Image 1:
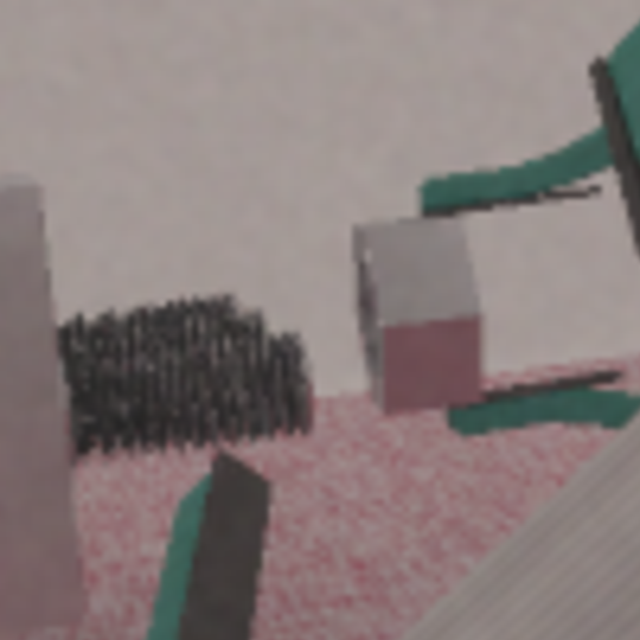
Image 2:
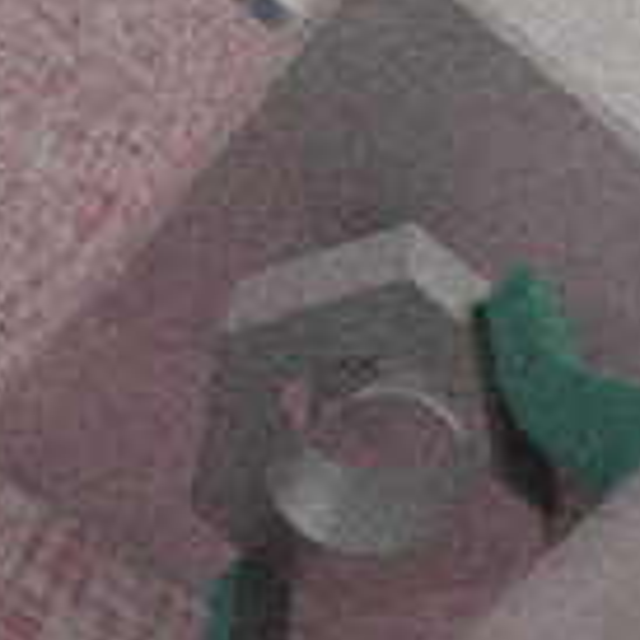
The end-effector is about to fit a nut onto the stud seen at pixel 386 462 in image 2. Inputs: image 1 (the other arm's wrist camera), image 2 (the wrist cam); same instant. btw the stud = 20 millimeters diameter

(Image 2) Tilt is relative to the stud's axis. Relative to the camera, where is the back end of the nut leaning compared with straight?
Toward the camera
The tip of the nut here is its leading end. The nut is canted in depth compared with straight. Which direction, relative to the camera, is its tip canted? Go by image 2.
Away from the camera
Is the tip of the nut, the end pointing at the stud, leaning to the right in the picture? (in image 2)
Yes
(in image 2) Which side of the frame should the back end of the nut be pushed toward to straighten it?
Right
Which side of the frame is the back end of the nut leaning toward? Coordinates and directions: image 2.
Left
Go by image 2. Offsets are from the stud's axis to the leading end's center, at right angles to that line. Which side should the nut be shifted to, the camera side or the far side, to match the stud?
The far side, 15.6 mm.
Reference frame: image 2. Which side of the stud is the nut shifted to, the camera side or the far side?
The camera side, 15.6 mm.
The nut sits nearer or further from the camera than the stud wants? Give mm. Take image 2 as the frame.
Nearer, 15.6 mm.
